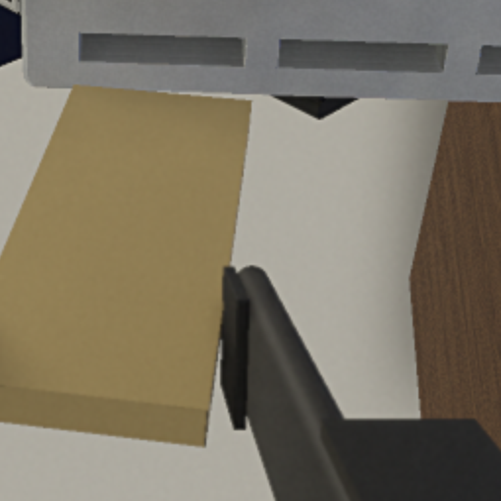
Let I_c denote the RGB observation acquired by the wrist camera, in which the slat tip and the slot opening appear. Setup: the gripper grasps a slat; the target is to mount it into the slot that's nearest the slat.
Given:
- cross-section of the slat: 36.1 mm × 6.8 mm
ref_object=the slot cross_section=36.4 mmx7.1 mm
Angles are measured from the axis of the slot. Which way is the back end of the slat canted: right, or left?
It's canted left.
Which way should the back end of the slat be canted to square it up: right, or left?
It should be canted right.
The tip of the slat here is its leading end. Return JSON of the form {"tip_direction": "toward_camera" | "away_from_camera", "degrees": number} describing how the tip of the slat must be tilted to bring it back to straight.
{"tip_direction": "toward_camera", "degrees": 4}
